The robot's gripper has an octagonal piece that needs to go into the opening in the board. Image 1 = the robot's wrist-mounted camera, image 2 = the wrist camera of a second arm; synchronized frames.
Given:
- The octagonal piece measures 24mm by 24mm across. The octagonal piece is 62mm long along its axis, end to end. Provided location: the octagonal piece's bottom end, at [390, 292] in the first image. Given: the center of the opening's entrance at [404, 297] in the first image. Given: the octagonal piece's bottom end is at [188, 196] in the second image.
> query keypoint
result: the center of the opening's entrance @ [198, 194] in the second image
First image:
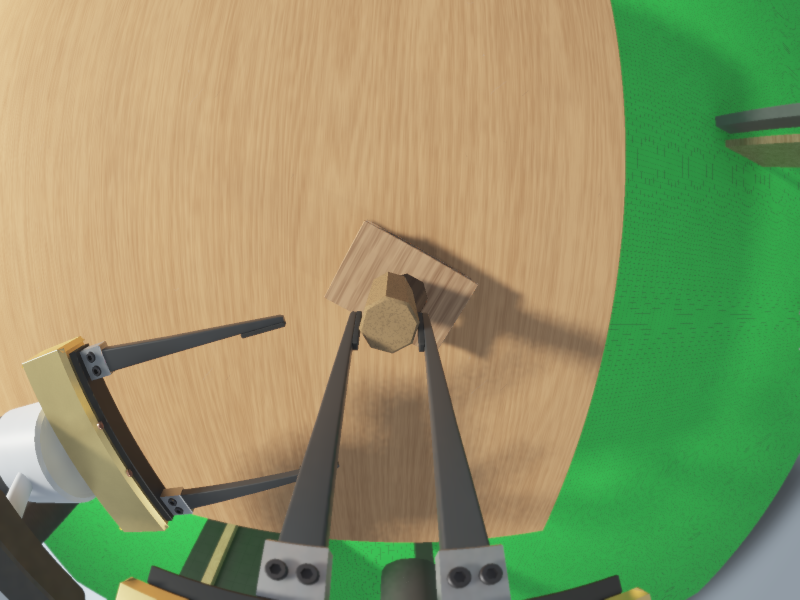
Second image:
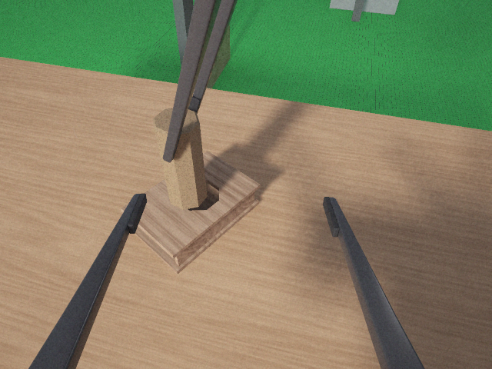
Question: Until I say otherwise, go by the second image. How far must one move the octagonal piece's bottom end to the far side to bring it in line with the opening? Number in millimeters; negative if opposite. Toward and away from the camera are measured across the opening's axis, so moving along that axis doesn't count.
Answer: 5.7
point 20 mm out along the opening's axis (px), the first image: [405, 305]
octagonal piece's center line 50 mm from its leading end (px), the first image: [389, 318]
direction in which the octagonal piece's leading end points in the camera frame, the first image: [-0.02, -0.25, 0.97]
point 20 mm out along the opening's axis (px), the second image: [196, 174]
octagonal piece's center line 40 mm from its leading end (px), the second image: [180, 150]
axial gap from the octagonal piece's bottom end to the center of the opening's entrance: 6.6 mm
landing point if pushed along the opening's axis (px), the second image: [189, 202]
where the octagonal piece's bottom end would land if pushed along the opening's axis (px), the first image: [390, 290]

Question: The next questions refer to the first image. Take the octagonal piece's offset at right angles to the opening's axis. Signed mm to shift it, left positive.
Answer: -8.2 mm

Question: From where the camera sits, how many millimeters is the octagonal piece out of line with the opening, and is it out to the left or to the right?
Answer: 8.2 mm, to the left
